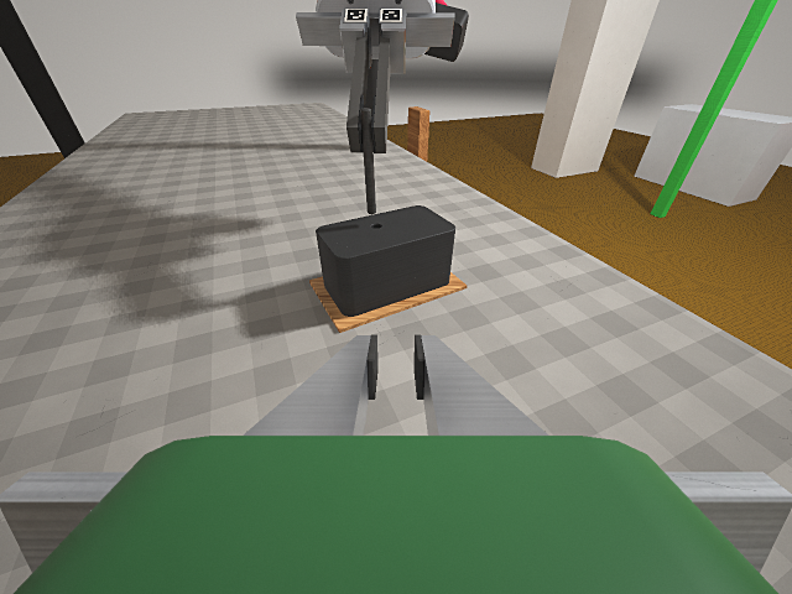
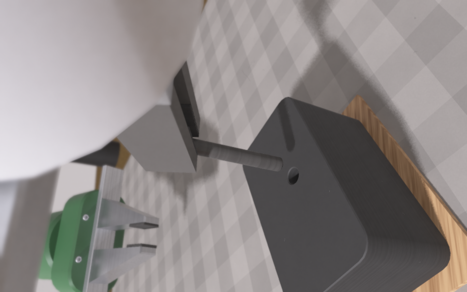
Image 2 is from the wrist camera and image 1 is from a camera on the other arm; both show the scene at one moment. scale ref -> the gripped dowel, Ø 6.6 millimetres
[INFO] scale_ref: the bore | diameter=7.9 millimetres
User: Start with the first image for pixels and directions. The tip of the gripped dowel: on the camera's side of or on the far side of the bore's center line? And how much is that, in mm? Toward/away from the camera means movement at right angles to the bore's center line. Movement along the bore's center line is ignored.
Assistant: Far side, 2.6 mm
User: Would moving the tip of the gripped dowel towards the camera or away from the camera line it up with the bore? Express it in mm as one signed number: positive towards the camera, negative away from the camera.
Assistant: 2.6
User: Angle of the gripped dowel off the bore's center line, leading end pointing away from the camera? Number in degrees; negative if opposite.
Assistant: 3
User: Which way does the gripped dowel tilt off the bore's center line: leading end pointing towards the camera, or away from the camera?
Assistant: Away
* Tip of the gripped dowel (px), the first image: (371, 212)
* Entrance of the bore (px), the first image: (376, 226)
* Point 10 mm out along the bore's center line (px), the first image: (375, 213)
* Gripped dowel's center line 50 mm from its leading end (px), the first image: (367, 140)
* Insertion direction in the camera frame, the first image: [0.00, 0.80, 0.61]
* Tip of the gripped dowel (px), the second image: (279, 164)
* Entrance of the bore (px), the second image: (292, 175)
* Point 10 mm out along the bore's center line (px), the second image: (275, 172)
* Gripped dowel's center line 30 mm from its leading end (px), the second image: (220, 152)
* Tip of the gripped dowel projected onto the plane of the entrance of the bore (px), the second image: (295, 168)
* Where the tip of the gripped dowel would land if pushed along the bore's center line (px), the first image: (372, 224)
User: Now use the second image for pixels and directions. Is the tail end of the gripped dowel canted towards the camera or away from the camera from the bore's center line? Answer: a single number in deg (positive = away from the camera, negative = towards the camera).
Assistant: 3
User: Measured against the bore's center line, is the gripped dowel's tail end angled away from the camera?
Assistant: Yes
